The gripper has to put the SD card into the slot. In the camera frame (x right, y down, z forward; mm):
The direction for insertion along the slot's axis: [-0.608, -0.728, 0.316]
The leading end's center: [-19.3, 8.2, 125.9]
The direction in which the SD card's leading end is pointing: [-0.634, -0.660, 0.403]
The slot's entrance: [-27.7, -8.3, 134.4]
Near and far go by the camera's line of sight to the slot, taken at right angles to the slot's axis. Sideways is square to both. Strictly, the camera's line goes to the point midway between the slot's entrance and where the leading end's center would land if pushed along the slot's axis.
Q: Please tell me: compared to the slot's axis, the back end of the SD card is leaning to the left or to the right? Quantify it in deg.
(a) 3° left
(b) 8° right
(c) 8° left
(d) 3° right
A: d
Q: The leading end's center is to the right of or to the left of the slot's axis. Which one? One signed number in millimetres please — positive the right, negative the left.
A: -4.4
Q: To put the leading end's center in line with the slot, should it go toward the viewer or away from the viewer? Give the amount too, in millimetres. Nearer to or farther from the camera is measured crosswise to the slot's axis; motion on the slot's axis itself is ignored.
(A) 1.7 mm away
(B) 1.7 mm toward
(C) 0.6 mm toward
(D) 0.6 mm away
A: A
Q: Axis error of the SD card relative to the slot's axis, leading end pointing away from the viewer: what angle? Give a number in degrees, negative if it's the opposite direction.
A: 6
